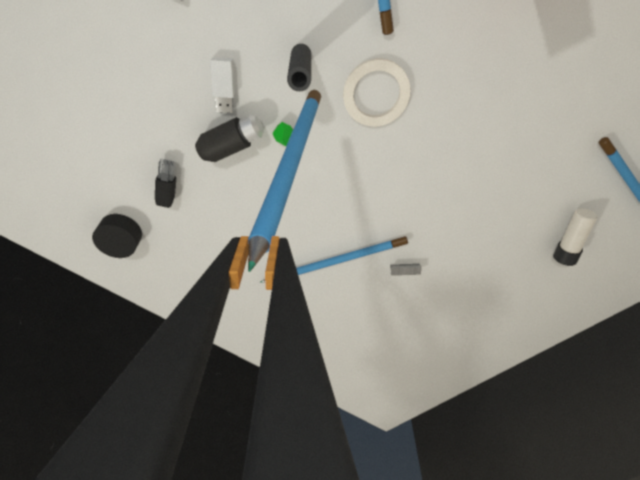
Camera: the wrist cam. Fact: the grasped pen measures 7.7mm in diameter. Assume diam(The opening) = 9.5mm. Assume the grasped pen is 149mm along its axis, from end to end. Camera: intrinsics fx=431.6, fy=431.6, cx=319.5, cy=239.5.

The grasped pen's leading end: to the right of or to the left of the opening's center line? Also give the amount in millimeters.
Right, 9.4 mm

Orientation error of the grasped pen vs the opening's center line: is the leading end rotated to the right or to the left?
Right

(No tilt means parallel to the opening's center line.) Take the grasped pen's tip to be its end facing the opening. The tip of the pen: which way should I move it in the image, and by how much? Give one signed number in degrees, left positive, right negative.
7°

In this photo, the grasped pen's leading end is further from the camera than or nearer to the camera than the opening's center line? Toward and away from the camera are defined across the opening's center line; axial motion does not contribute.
Further

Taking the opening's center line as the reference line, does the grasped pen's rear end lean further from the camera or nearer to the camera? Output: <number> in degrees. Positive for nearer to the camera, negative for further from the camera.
0

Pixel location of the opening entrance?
(299, 79)

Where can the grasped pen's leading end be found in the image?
(314, 95)

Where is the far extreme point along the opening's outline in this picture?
(298, 87)

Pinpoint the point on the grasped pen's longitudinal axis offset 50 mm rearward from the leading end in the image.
(301, 131)

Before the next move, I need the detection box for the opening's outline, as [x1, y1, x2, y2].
[291, 71, 307, 87]

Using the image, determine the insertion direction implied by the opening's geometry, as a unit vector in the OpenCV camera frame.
[-0.01, -0.62, 0.79]

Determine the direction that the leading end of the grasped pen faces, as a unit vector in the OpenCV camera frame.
[0.12, -0.60, 0.79]

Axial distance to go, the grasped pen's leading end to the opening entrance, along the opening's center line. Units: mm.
21.3 mm

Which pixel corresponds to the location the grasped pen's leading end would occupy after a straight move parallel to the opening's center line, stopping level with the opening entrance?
(314, 83)

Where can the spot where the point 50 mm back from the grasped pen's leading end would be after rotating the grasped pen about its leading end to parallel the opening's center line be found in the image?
(314, 133)
